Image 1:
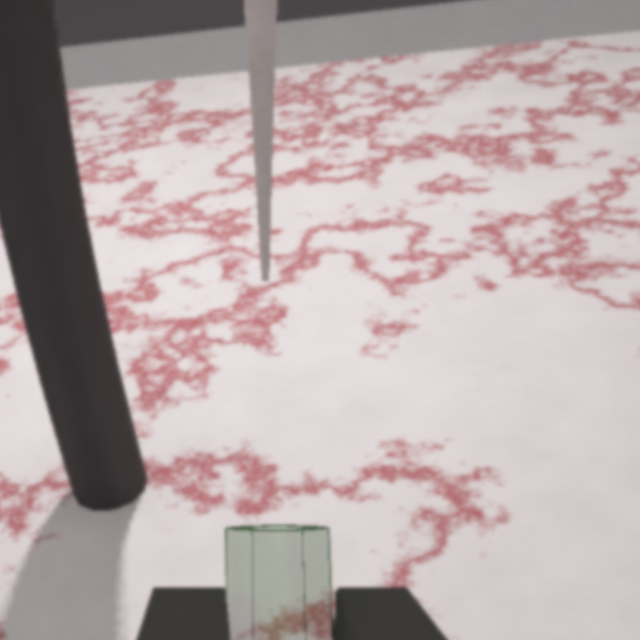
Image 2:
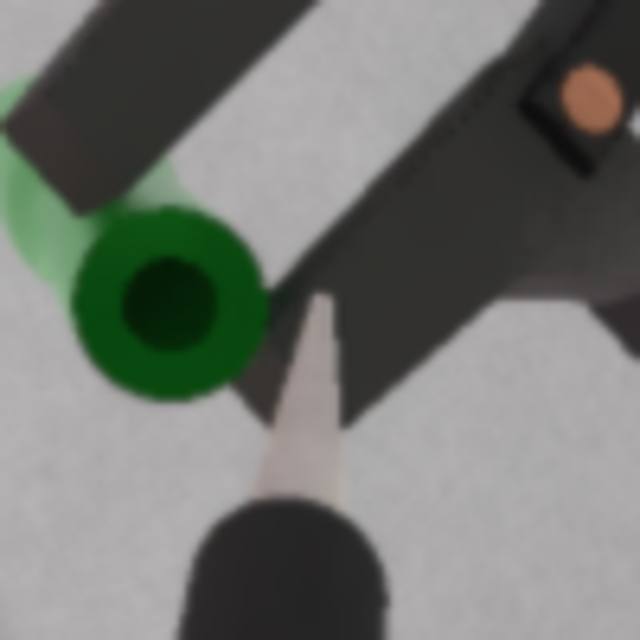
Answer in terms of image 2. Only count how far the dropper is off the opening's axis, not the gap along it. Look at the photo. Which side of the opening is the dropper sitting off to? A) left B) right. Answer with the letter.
B
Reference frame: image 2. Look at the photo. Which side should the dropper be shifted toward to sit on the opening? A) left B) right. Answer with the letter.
A
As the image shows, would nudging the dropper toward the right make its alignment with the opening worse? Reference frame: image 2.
Yes
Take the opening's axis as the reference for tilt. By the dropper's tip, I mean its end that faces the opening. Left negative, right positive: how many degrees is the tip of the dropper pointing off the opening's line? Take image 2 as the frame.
9°
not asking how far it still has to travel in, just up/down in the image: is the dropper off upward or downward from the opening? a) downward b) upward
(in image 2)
b
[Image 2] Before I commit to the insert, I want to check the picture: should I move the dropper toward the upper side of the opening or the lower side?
Move it toward the lower side in the picture.
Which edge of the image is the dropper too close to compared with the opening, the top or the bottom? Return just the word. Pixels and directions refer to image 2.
top
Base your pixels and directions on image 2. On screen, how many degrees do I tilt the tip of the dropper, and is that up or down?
7°, down
